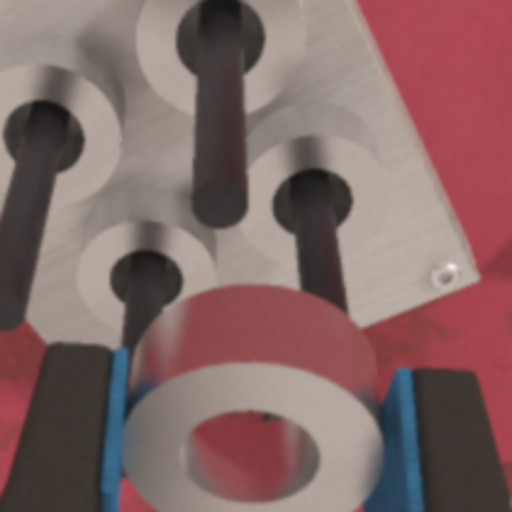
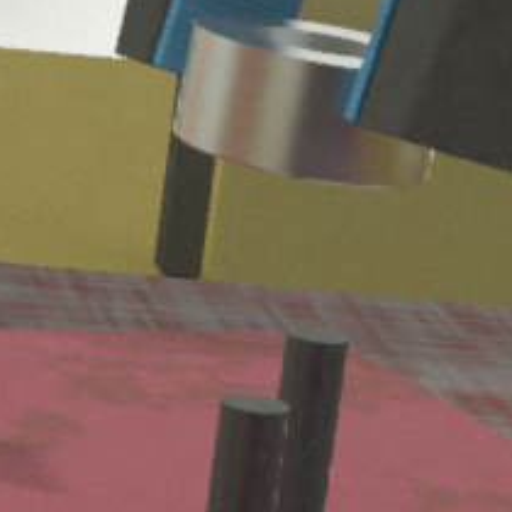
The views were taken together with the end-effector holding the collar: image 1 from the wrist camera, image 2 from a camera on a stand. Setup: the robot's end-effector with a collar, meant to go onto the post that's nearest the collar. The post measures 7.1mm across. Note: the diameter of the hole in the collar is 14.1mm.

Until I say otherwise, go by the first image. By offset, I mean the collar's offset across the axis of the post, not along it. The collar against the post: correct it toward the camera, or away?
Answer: toward the camera
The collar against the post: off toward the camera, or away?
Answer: away
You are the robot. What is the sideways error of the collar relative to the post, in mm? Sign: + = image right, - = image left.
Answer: +3 mm
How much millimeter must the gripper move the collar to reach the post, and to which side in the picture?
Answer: 3 mm to the left
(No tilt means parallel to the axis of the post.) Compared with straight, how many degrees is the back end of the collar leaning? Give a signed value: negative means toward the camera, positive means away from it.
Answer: +2°
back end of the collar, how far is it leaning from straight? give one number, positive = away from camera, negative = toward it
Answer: +2°
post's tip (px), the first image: x=220, y=204
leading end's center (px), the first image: x=253, y=377
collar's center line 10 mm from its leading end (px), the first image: x=250, y=444
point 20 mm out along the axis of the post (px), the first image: x=220, y=302
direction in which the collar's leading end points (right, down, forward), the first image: [0.11, -0.71, 0.69]
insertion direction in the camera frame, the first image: [0.07, -0.68, 0.73]
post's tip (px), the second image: x=255, y=403
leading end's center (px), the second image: x=299, y=154
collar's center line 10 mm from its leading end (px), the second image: x=318, y=62
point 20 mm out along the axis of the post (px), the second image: x=280, y=216
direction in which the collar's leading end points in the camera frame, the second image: [-0.15, 0.97, 0.22]
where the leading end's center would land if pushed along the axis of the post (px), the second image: x=267, y=387
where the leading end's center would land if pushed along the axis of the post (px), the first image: x=248, y=246
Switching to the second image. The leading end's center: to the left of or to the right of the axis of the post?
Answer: right
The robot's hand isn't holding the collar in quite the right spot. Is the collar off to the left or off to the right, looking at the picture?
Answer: It's off to the right.
